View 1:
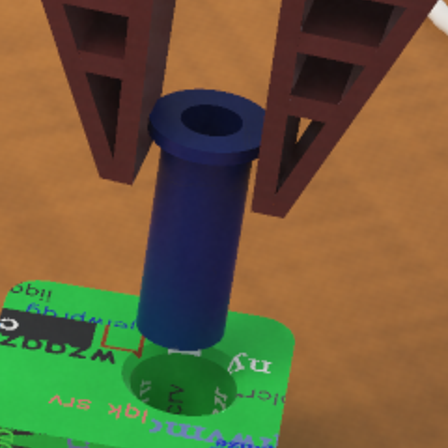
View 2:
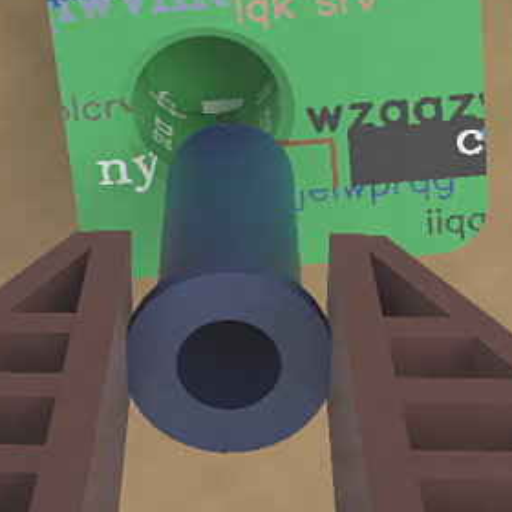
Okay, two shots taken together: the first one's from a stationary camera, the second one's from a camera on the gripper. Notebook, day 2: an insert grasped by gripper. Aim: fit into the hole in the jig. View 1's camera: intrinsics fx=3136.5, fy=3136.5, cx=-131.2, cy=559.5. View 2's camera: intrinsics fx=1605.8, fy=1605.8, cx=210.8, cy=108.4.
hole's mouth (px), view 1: (184, 377)
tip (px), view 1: (180, 325)
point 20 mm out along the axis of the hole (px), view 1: (202, 262)
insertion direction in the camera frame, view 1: [-0.06, 0.77, 0.64]
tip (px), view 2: (230, 180)
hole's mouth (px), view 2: (206, 111)
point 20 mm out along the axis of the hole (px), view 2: (202, 193)
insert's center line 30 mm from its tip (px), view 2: (228, 339)
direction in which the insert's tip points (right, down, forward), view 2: [0.02, -0.40, 0.92]
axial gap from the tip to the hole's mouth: 4.6 mm
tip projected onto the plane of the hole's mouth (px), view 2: (230, 162)
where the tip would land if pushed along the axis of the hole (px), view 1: (176, 351)
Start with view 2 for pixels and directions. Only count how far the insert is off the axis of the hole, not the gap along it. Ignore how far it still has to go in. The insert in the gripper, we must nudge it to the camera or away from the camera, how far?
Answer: To the camera, 5.6 mm.
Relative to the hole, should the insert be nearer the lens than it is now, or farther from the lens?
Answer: Nearer
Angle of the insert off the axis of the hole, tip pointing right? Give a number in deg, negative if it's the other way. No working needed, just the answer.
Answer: 0
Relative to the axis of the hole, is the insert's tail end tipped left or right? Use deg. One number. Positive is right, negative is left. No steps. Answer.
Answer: 0
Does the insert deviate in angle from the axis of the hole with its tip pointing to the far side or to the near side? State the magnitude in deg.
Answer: near side, 2°
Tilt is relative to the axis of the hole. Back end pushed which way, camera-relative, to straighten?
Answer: Toward the camera.
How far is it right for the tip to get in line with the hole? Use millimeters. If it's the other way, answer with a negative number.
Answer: -2.7
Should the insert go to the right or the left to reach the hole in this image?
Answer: The left
